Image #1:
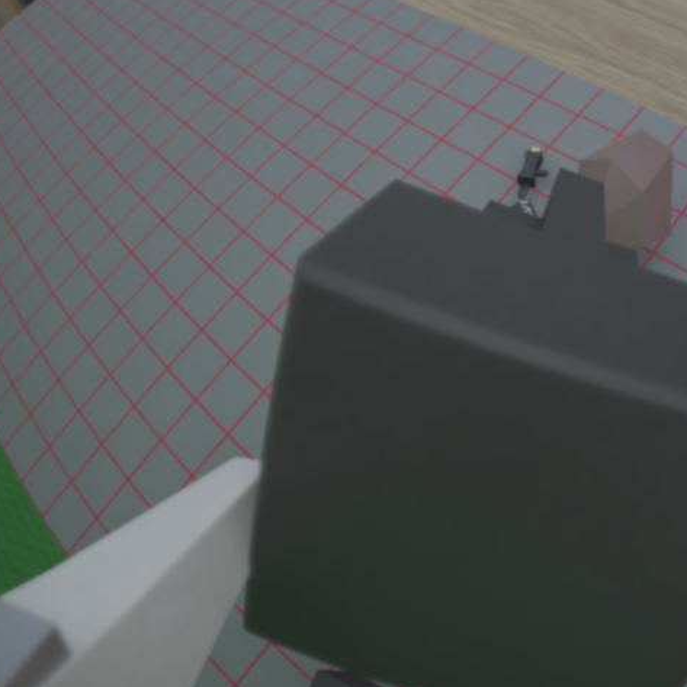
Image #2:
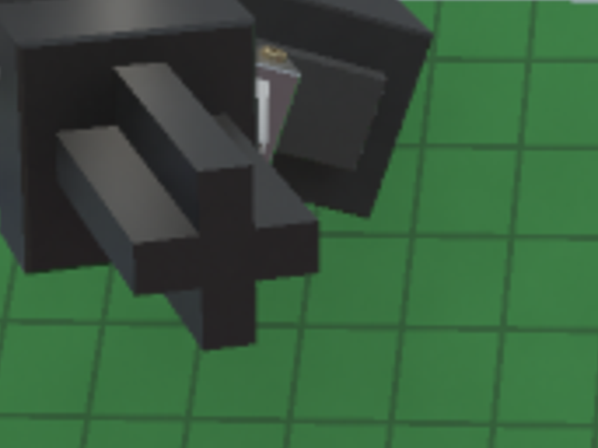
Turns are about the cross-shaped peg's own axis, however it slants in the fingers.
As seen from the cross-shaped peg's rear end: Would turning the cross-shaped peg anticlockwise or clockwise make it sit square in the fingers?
anticlockwise
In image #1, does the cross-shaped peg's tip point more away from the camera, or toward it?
away
